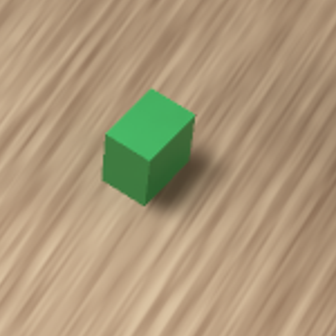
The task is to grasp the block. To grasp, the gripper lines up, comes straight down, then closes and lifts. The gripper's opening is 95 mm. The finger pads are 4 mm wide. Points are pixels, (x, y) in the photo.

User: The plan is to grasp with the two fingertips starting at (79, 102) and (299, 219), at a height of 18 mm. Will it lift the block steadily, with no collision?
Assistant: Yes
